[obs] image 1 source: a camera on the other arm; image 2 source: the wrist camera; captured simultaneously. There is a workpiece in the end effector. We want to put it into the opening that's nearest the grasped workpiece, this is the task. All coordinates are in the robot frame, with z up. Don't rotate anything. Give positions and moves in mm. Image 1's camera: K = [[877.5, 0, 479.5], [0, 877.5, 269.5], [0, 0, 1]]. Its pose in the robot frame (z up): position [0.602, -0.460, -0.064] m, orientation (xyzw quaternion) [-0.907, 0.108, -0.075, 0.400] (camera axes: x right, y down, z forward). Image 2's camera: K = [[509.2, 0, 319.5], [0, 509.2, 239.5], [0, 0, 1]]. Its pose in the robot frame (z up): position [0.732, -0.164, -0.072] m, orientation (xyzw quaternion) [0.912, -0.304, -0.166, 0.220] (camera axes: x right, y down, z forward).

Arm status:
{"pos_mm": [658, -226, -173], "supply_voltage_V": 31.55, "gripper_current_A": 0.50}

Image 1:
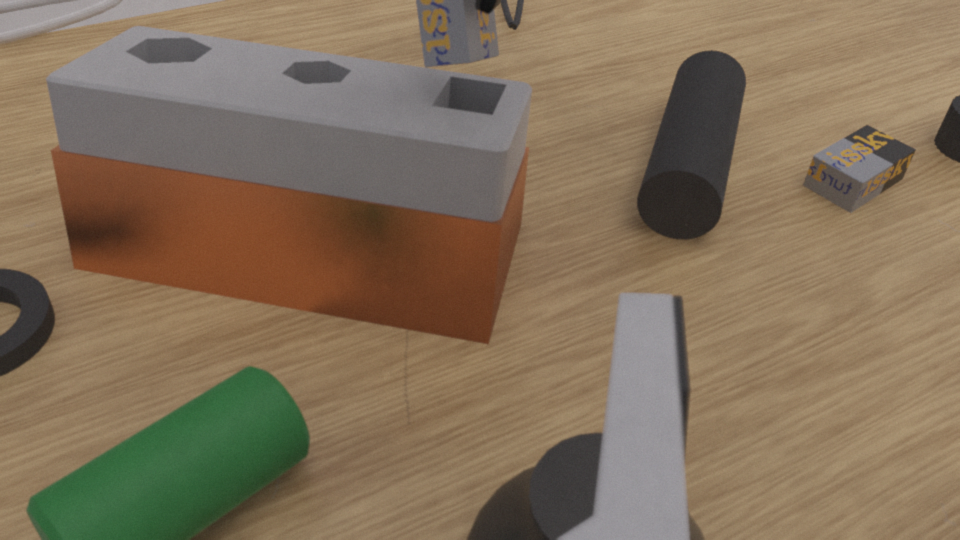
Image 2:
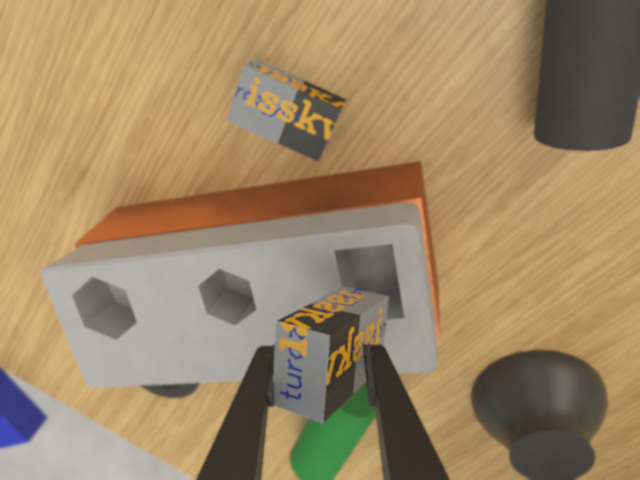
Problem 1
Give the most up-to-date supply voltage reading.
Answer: 31.55 V
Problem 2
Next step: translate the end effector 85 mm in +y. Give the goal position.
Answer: [658, -141, -173]
